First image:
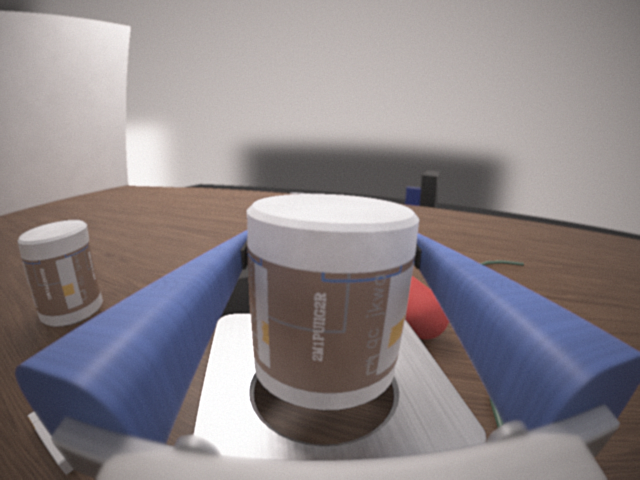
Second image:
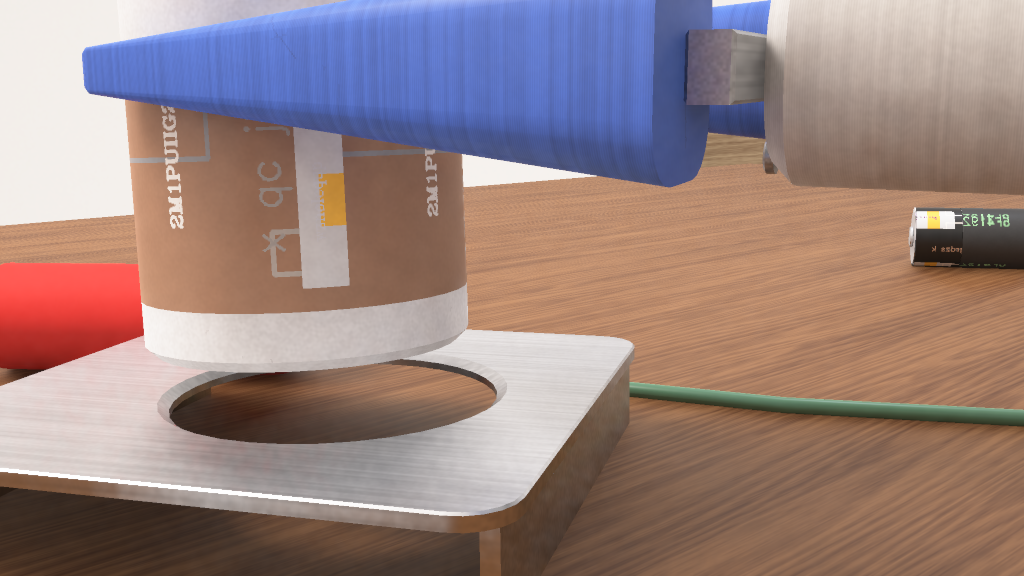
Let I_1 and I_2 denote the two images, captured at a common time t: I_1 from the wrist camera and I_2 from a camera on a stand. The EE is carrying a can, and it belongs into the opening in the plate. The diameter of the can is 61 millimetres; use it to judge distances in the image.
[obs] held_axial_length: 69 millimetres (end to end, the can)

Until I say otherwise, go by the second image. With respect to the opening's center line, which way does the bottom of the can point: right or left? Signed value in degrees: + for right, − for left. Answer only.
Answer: 1
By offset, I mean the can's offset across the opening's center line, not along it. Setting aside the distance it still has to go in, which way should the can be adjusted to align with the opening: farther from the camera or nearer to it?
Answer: Nearer
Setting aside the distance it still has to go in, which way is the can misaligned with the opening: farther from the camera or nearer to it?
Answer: Farther
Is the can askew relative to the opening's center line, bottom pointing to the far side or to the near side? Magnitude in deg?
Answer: near side, 2 deg
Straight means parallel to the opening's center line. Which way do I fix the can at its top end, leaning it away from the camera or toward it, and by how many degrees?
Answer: Toward the camera, 2°
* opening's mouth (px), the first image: (324, 386)
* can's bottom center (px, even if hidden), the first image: (324, 363)
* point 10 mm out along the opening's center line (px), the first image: (324, 369)
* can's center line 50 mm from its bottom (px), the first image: (330, 254)
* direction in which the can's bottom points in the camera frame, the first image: [-0.04, 0.96, 0.27]
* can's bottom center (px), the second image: (311, 340)
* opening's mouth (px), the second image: (336, 389)
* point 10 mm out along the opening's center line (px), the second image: (334, 338)
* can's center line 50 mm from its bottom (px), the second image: (295, 78)
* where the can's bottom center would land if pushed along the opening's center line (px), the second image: (313, 386)
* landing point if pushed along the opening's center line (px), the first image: (323, 378)
